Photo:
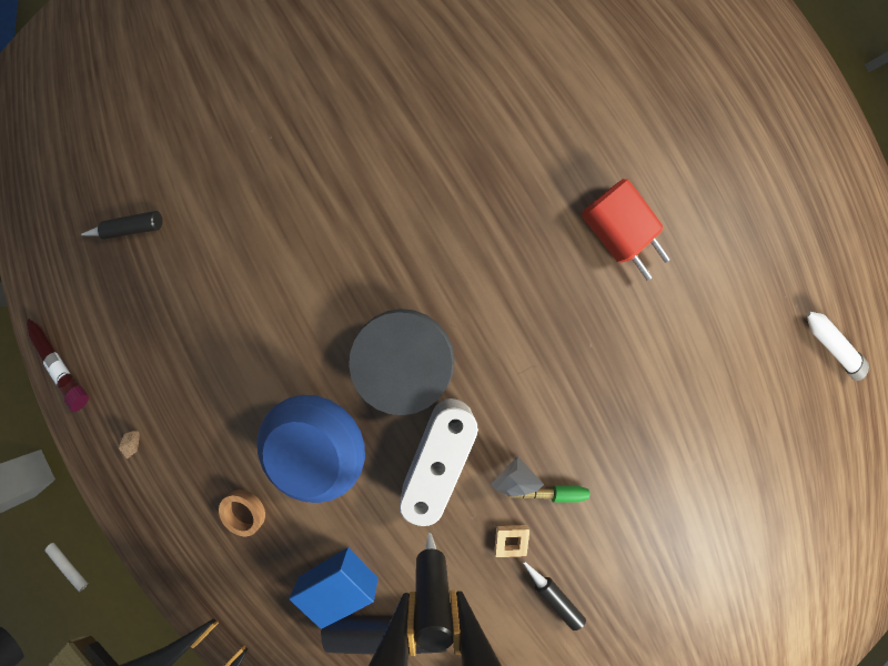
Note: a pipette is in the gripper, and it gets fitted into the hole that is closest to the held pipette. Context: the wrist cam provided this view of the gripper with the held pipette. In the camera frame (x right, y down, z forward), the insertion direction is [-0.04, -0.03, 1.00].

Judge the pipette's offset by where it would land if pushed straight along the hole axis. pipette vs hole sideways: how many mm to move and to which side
5.0 mm, left
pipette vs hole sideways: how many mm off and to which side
5.0 mm, right
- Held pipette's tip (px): [430, 534]
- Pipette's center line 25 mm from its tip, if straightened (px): [430, 559]
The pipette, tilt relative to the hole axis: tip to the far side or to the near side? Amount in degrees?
0°
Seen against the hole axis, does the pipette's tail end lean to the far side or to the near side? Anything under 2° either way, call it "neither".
neither
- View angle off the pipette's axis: 29°
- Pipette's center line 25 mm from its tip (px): [431, 559]
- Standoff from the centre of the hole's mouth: 23.5 mm
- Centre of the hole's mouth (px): [421, 508]
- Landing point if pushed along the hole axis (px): [429, 514]
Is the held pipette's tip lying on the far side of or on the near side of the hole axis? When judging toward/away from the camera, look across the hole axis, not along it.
Far side
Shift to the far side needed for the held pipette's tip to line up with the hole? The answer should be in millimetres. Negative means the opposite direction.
-4.0
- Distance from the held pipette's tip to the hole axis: 6.4 mm
